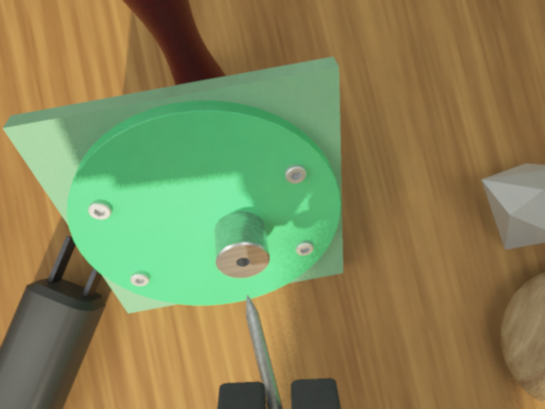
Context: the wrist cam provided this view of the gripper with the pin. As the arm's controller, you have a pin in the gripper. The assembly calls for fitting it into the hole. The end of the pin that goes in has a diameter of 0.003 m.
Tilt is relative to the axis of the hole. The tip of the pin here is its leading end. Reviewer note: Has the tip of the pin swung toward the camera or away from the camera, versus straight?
The tip has swung 16° toward the camera.
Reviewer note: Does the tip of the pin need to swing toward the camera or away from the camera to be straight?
The tip needs to swing 16° away from the camera.
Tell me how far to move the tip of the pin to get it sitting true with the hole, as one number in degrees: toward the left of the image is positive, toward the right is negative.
-8°
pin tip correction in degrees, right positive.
8
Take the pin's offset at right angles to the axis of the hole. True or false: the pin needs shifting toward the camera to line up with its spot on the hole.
False
